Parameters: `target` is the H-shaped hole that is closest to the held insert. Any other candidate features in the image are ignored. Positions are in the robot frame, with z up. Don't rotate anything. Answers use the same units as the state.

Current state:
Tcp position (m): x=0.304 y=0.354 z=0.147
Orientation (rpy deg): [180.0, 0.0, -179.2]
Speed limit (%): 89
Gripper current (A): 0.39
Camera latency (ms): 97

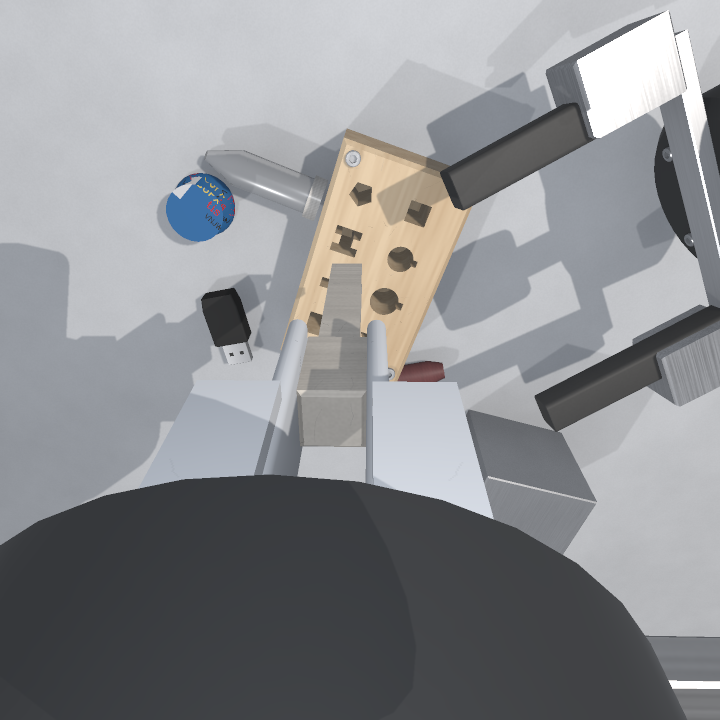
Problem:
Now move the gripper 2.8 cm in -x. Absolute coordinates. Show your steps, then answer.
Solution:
Now at x=0.304 y=0.354 z=0.147
Move by x=-0.028 y=0.000 z=0.000
x: 0.304 - 0.028 = 0.276
y: 0.354 + 0.000 = 0.354
z: 0.147 + 0.000 = 0.147
=> x=0.276 y=0.354 z=0.147
